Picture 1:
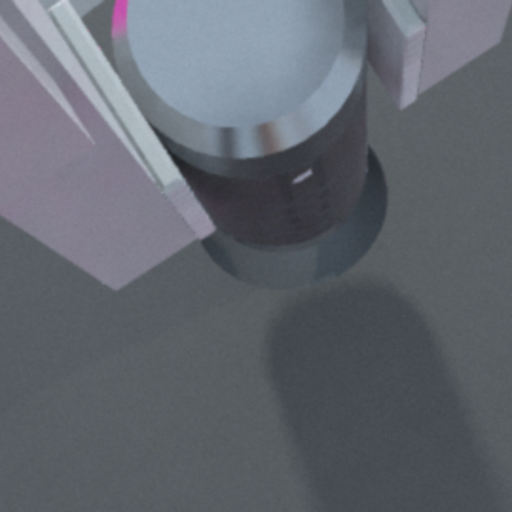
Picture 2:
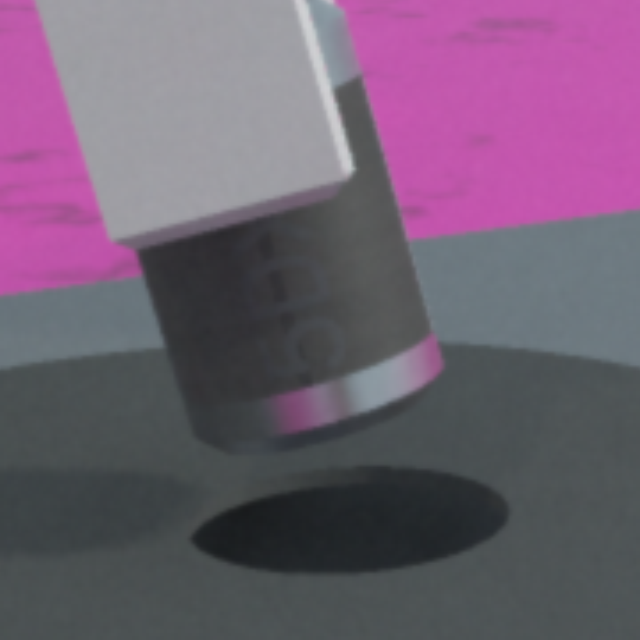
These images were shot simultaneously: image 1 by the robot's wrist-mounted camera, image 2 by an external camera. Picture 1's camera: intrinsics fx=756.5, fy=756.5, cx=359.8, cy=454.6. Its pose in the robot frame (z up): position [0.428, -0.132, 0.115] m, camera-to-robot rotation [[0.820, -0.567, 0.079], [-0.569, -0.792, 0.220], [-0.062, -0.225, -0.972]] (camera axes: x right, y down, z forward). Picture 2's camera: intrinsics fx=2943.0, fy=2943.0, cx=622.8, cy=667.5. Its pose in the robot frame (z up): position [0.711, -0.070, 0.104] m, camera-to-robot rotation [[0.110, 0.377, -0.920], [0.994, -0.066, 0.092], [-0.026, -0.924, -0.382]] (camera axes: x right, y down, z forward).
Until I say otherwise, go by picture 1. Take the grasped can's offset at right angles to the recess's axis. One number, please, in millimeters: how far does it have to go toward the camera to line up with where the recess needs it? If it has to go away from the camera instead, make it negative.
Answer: -1.7 mm

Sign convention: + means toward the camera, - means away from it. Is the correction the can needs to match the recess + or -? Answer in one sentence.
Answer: The correction is -.

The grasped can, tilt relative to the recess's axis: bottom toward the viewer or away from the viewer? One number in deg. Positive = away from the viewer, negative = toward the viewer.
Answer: +13

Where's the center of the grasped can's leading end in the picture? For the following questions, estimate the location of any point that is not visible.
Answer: (281, 171)

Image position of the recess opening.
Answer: (289, 199)

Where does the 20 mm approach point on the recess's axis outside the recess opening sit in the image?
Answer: (265, 111)

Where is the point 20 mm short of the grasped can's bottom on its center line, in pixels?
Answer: (261, 104)

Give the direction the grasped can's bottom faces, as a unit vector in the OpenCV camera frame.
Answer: [0.01, 0.00, 1.00]

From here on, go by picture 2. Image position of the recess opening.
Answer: (348, 517)

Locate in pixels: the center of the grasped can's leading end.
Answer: (324, 418)

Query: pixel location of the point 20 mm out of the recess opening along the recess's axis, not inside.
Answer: (334, 309)

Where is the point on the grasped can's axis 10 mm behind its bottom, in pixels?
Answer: (293, 314)

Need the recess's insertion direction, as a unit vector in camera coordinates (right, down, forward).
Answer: [0.03, 0.92, 0.38]

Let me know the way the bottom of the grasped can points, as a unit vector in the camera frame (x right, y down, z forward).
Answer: [0.25, 0.92, 0.31]

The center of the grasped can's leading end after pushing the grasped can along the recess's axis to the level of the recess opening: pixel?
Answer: (330, 516)

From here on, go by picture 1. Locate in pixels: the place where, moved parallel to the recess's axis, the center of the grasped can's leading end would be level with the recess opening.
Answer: (291, 208)

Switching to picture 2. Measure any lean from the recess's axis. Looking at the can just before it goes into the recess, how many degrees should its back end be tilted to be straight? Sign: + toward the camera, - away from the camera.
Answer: +5°

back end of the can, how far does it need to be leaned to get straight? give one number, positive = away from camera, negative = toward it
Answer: -5°

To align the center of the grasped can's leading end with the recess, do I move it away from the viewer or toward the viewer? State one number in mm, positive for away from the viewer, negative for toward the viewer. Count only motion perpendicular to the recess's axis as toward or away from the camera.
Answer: -0.6

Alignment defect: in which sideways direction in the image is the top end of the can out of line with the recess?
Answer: Left

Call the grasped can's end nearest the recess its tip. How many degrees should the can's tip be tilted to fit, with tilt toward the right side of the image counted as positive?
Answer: -12°
